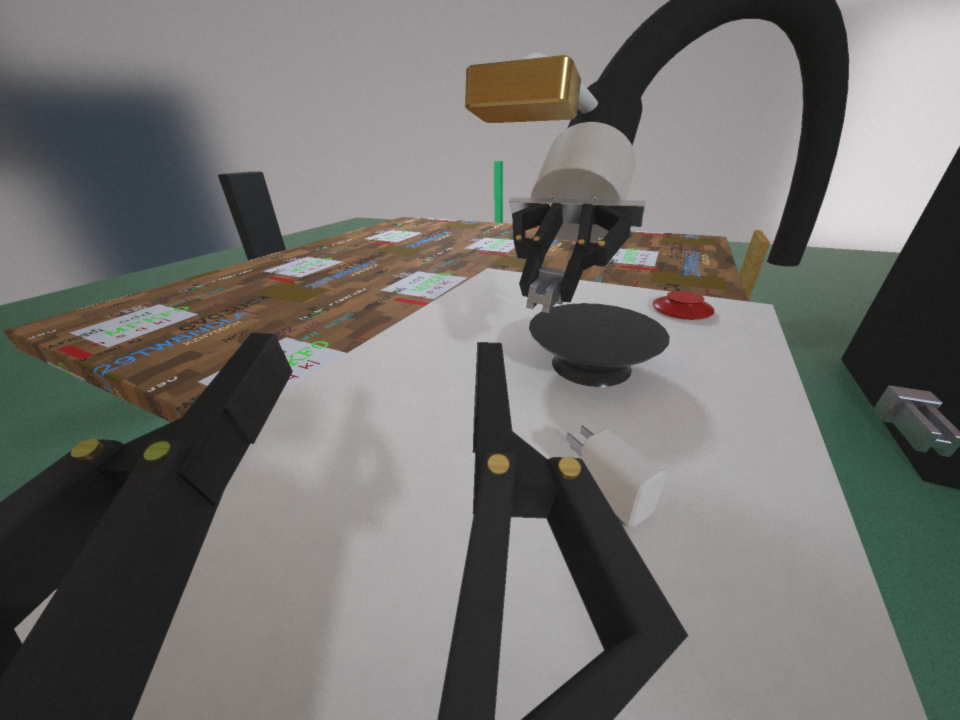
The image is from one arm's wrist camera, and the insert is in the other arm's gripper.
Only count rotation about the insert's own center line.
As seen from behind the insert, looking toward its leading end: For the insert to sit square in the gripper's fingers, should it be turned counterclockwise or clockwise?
Clockwise
